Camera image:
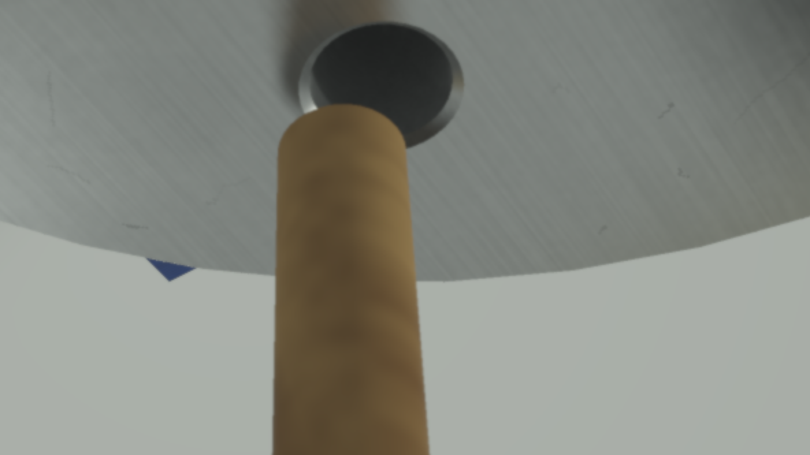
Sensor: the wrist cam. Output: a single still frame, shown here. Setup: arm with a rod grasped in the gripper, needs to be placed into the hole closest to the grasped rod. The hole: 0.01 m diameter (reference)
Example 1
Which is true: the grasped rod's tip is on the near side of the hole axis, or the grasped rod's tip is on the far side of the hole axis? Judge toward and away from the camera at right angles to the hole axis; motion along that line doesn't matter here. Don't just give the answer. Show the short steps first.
Tip at [341, 155], hole at [381, 89]
Gap along the axis ≈ 4.6 mm
Pushed straight in, it lands at [340, 113]
Its miss has a component of 22.6 px to the far side
Scale that way ≈ 11.34 px/mm
Offset = 22.6 / 11.34 = 2.0 mm
Final answer: far side
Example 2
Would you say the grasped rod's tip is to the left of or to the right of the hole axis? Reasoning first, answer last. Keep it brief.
Tip at [341, 155], hole at [381, 89]
Gap along the axis ≈ 4.6 mm
Pushed straight in, it lands at [340, 113]
Its miss has a component of 42.0 px left
Scale that way ≈ 14.34 px/mm
Offset = 42.0 / 14.34 = 2.9 mm
Final answer: left
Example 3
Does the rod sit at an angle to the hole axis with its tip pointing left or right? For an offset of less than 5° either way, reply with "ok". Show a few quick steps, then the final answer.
Tip at [341, 155]
20 mm back along its center line: [348, 371]
If it were straight, that would be at [348, 371]
The difference has a component of 0.0 px right
At about 17.1 px/mm, that's 0.0 / 17.1 = 0.0 mm
Its back end leans asin(0.0 / 20) = 0° that way
Final answer: ok
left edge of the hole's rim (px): [309, 92]
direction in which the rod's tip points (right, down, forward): [0.03, -0.64, 0.77]
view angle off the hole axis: 37°
